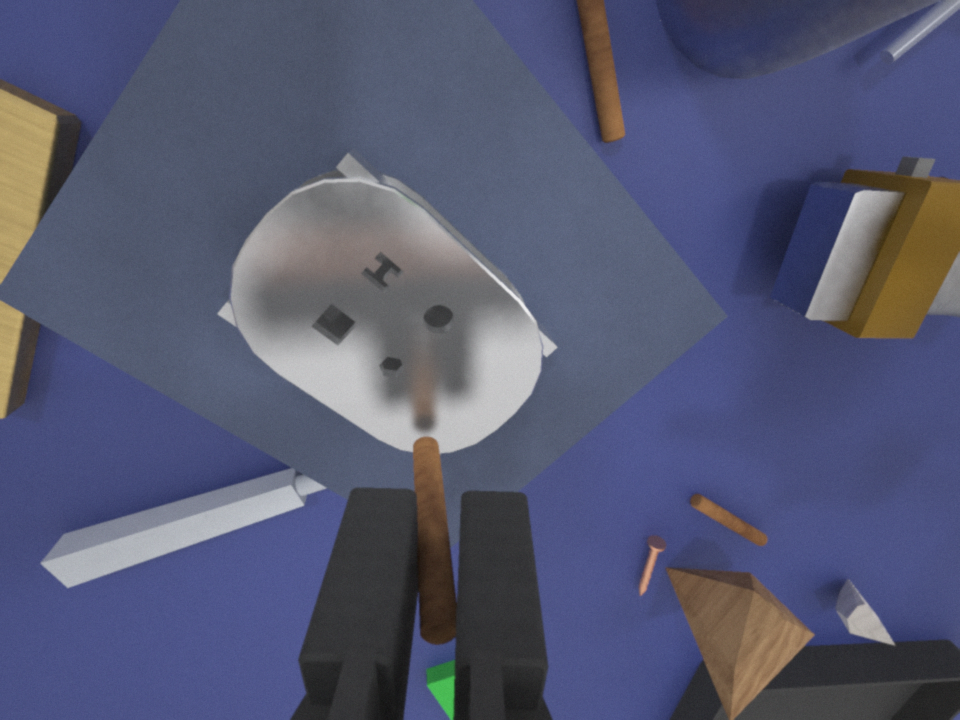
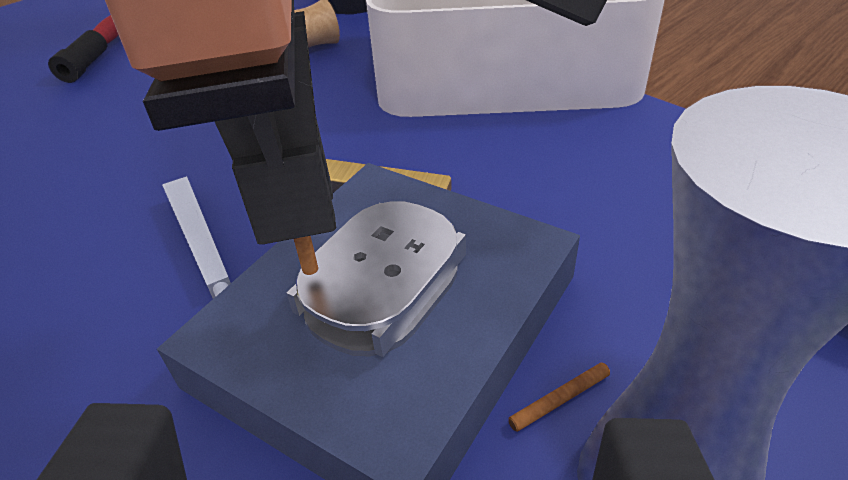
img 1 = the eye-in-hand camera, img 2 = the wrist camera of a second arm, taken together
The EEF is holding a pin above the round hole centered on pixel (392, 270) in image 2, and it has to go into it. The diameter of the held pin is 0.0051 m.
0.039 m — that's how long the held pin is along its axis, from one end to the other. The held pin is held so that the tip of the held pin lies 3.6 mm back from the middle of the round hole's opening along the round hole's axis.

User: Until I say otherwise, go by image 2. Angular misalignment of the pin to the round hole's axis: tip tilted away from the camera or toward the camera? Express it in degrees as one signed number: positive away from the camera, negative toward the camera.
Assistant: 1

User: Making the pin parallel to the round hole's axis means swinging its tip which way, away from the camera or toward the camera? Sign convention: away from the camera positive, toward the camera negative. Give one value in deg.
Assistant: -1
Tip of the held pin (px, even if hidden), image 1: (425, 445)
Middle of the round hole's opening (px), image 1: (438, 319)
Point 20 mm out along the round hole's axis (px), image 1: (446, 373)
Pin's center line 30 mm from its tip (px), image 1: (435, 573)
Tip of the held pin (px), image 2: (310, 270)
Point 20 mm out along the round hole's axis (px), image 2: (386, 223)
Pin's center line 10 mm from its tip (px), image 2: (304, 247)
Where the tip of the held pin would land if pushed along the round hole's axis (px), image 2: (312, 277)
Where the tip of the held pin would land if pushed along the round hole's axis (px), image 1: (425, 434)

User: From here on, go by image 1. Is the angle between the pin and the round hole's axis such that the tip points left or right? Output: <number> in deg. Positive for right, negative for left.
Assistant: -1
